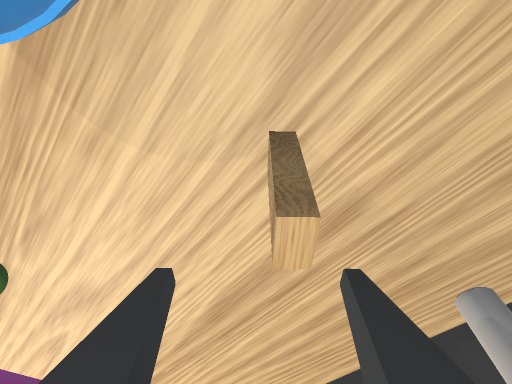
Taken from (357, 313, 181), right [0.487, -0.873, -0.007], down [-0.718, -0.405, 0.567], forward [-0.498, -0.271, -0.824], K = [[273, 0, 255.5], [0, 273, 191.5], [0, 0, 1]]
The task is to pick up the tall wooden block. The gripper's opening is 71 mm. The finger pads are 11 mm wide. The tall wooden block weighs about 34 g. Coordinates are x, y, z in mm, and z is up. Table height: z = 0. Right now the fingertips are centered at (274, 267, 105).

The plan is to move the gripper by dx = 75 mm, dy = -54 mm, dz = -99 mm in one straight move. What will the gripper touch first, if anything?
The tall wooden block

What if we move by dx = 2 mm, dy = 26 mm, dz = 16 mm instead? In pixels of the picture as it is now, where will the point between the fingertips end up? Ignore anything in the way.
(194, 285)

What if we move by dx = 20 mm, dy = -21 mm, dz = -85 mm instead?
(299, 163)

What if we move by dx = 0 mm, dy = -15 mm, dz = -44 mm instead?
(281, 221)

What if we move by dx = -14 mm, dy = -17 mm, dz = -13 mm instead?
(273, 280)
